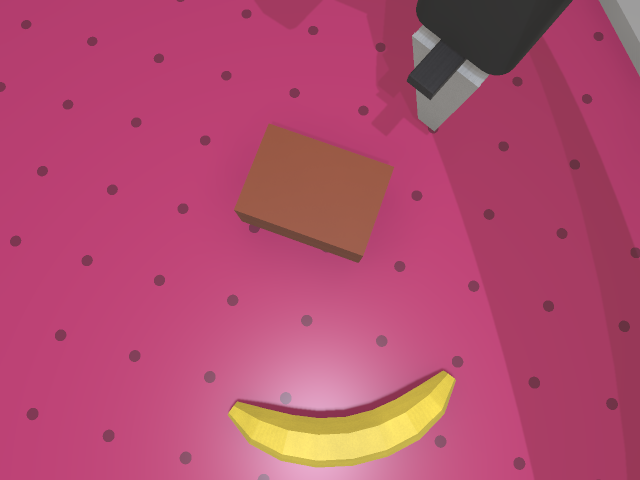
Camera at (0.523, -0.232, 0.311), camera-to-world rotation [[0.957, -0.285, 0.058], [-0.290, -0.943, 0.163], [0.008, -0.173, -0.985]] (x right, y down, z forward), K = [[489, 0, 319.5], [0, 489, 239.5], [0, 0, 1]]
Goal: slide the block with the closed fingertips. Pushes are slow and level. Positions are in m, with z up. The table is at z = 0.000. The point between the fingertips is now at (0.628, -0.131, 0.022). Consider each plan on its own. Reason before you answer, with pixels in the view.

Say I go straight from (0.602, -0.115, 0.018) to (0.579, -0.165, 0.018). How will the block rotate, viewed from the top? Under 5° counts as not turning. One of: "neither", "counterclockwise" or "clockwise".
Center of mass: (314, 195)
Path: (381, 111) to (370, 195)
Looking along the push, its line passes 0.034 m left of the center of mass.
Pushing on the left turns it clockwise.
Answer: clockwise

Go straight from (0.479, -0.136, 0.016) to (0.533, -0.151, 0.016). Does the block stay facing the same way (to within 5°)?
Center of mass: (314, 195)
Path: (203, 197) to (293, 195)
The line of the push goes through the center of mass.
That leaves almost no lever to turn it.
Answer: Yes

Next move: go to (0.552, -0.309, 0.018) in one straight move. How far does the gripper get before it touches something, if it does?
Path of the gripper's tip: (429, 121) to (403, 443)
Height above the table: 0.022 m to 0.018 m
After 0.164 m, a finger hits the banana at (413, 401).
Answer: About 0.164 m
